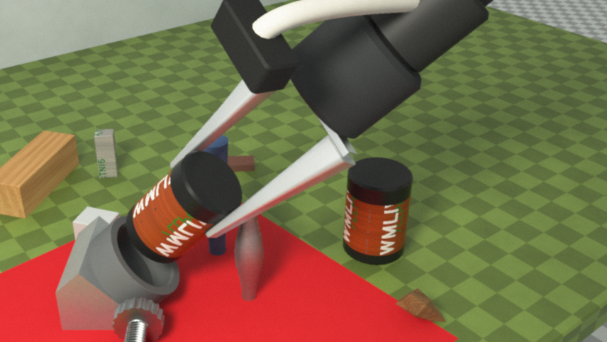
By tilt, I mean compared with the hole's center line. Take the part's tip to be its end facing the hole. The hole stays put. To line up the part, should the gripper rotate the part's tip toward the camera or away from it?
Rotate the tip 15° toward the camera.
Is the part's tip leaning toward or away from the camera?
It's leaning away from the camera.
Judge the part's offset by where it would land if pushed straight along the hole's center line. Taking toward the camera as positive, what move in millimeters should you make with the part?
6 mm
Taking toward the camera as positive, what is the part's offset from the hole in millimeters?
-6 mm
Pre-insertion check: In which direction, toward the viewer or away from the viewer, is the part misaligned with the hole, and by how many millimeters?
Away from the viewer, 6 mm
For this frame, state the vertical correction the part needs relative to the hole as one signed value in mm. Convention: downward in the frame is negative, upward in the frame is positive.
-9 mm
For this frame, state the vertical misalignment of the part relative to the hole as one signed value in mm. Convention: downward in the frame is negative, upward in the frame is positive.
+9 mm
